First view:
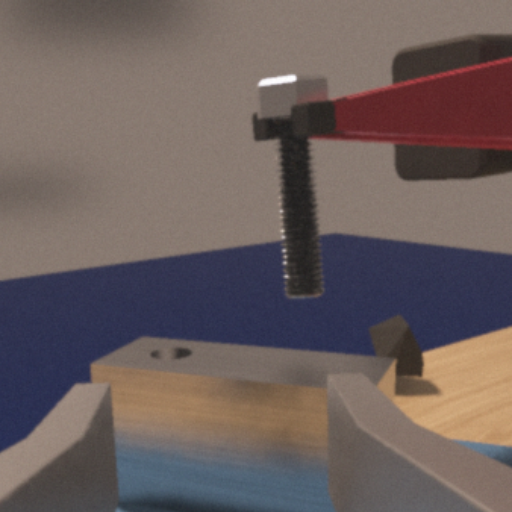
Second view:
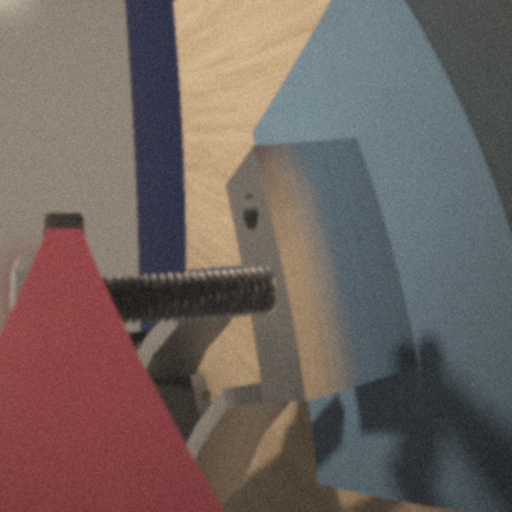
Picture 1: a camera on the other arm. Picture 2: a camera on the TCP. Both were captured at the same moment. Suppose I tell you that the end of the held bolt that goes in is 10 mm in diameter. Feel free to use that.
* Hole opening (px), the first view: (171, 353)
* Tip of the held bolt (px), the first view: (304, 294)
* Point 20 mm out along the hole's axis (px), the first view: (167, 270)
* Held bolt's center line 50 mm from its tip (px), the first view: (290, 83)
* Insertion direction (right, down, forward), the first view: [0.03, 0.95, 0.30]
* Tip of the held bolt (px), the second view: (268, 290)
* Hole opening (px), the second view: (250, 212)
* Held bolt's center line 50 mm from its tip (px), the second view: (18, 300)
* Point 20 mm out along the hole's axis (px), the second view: (180, 219)
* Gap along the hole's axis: 10.8 mm
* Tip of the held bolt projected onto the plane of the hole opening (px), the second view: (313, 282)
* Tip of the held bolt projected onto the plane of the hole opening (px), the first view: (304, 335)
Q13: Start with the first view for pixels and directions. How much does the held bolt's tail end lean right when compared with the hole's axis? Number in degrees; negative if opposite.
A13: -3.7
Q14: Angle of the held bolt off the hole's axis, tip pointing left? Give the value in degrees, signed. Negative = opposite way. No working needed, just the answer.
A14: -3.7
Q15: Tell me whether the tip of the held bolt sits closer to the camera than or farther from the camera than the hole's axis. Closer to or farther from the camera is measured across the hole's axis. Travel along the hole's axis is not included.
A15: Farther
